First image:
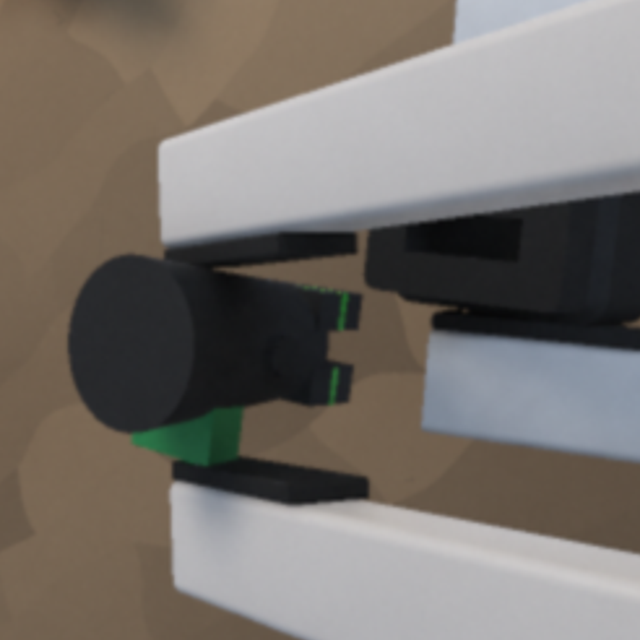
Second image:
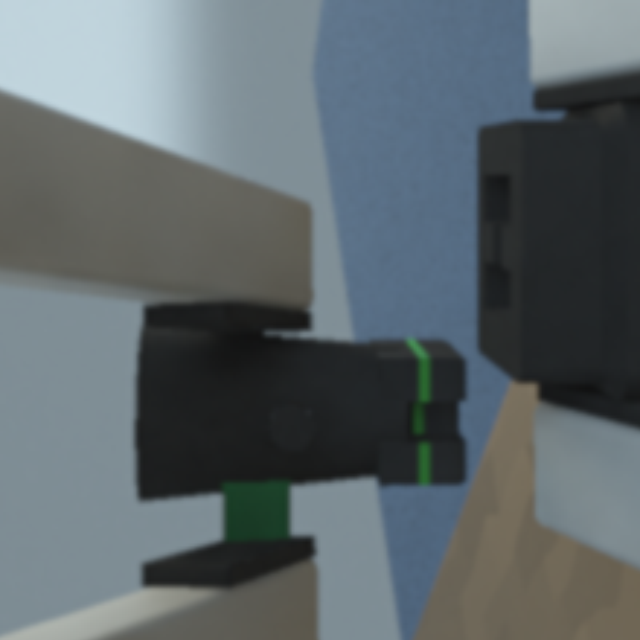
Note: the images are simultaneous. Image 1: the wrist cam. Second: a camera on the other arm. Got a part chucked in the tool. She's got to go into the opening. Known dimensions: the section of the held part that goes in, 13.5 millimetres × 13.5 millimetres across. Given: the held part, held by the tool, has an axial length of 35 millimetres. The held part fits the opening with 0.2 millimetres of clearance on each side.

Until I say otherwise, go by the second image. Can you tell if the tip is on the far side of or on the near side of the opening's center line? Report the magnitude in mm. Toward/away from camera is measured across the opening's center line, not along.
far side, 19.7 mm
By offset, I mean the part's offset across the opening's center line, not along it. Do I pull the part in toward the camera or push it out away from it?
Pull it in toward the camera, 19.7 mm.
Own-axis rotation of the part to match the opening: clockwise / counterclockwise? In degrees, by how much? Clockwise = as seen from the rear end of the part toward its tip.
counterclockwise, 1°
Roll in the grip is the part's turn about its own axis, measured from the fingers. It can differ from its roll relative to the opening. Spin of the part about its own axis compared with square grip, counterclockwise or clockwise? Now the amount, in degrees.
clockwise, 10°
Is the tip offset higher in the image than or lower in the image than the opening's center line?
lower
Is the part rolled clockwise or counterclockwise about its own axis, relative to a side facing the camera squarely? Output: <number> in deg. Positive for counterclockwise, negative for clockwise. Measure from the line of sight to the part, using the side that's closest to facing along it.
-11
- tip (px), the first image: [311, 339]
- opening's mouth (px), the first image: [465, 197]
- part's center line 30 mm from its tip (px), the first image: [155, 343]
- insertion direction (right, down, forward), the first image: [0.74, 0.03, 0.68]
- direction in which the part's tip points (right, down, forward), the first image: [0.74, 0.03, 0.68]
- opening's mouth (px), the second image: [497, 245]
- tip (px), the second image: [457, 408]
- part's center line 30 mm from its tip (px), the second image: [184, 411]
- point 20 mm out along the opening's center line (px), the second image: [292, 245]
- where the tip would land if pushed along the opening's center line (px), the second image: [468, 408]
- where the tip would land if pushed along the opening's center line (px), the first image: [316, 339]
